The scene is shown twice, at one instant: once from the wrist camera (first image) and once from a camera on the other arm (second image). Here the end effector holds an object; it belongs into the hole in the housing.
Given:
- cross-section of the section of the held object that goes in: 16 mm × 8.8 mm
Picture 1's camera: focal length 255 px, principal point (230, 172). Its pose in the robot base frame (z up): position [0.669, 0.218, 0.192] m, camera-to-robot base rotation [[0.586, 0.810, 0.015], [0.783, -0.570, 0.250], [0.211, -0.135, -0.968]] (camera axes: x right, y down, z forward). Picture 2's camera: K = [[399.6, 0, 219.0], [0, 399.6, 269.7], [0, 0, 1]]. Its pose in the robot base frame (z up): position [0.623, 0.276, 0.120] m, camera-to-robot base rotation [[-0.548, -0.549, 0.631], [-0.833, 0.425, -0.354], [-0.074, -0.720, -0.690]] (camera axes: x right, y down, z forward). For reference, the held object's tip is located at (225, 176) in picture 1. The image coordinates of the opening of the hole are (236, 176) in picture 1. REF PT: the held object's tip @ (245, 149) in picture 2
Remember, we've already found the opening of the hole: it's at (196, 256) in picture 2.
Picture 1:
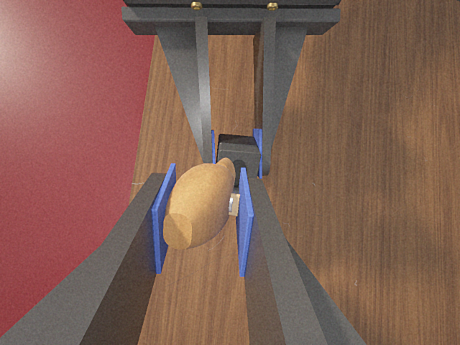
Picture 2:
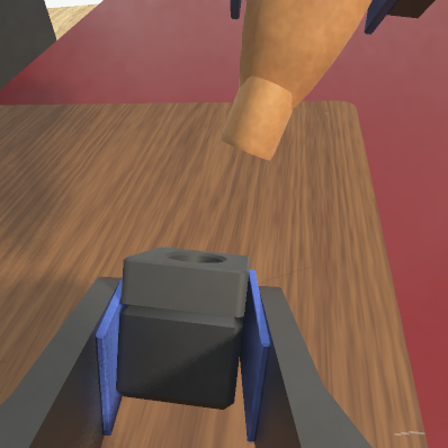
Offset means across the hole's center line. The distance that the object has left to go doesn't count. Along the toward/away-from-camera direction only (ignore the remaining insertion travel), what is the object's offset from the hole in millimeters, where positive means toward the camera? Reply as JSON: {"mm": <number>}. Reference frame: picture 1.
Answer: {"mm": 11.7}
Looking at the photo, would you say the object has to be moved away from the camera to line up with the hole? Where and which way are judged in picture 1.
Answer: Yes
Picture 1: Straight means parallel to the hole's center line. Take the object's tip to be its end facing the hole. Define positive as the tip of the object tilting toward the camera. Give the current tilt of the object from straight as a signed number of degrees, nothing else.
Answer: -14
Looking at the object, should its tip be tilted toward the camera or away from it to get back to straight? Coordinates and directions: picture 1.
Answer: toward
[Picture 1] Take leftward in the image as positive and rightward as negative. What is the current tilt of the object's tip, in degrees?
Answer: -14°
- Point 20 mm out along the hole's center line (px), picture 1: (240, 199)
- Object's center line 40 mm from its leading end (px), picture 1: (188, 218)
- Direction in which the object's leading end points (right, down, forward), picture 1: [0.23, -0.27, 0.94]
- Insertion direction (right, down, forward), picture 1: [-0.05, -0.48, 0.88]
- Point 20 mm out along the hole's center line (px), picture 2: (206, 149)
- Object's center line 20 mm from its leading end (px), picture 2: (300, 13)
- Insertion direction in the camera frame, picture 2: [-0.10, 0.99, 0.13]
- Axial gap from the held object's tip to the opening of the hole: 18.9 mm
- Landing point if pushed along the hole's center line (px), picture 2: (233, 267)
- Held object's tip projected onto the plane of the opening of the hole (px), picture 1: (223, 156)
